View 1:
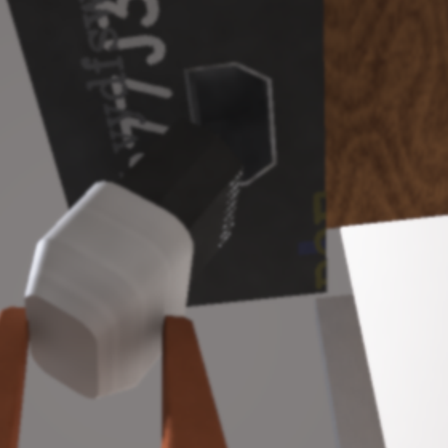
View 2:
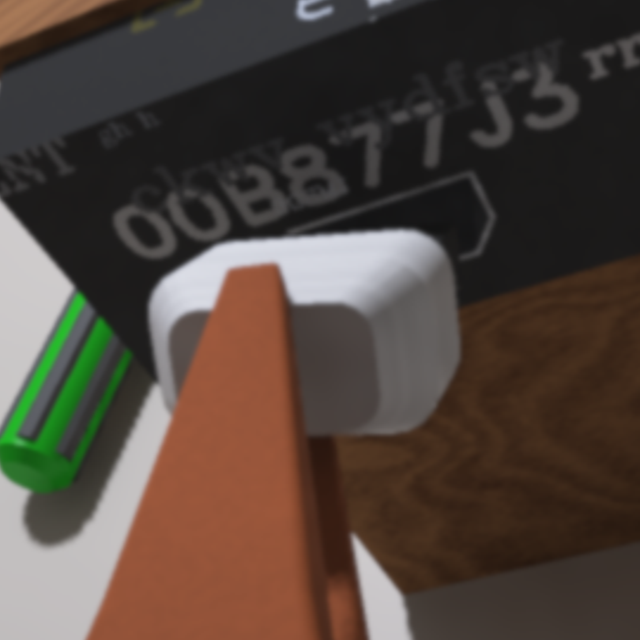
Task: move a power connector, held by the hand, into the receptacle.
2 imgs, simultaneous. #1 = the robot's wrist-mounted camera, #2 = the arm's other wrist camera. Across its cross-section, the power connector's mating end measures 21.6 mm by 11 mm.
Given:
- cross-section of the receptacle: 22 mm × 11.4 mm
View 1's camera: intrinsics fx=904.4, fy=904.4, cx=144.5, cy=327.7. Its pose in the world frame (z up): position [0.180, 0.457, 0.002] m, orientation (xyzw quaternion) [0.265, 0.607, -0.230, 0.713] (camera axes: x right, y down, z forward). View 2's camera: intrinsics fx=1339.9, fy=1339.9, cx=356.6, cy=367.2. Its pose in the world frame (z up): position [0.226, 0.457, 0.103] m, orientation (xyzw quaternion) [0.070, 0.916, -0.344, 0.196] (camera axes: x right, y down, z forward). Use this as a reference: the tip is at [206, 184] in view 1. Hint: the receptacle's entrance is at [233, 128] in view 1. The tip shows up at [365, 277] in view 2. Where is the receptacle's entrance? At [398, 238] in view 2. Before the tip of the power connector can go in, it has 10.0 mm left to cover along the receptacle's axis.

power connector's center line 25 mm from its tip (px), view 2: [305, 336]
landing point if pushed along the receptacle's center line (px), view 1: [204, 143]

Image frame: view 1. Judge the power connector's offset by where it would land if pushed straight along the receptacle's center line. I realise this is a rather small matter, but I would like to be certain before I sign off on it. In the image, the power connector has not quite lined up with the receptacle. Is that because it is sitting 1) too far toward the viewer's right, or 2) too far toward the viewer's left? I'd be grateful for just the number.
2

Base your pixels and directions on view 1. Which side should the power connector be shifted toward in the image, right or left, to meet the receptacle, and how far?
Right, 4.7 mm
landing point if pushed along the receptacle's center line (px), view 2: [365, 215]

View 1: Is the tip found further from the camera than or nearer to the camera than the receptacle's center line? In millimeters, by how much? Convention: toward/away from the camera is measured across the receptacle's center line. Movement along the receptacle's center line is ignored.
further, 2.3 mm

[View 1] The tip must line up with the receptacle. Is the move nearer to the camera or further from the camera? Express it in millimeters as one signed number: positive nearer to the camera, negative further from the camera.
2.3
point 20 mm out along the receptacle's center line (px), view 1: [241, 214]
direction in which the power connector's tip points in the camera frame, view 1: [0.56, -0.68, 0.48]
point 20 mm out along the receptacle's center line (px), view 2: [401, 365]

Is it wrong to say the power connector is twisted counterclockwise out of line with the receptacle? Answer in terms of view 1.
Yes

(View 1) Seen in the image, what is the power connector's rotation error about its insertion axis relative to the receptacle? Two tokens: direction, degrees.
clockwise 13
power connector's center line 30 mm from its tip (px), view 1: [88, 318]

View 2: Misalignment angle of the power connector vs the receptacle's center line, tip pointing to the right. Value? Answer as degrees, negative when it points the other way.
12

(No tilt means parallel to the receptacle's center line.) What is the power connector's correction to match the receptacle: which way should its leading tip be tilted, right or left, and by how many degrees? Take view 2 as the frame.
Left, 12 degrees
